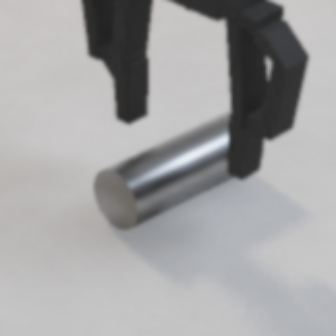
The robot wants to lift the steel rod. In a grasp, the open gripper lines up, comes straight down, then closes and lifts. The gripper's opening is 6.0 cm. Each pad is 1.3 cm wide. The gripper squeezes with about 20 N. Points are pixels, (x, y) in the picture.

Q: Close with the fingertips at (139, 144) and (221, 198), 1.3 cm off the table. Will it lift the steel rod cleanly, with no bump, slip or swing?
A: Yes.
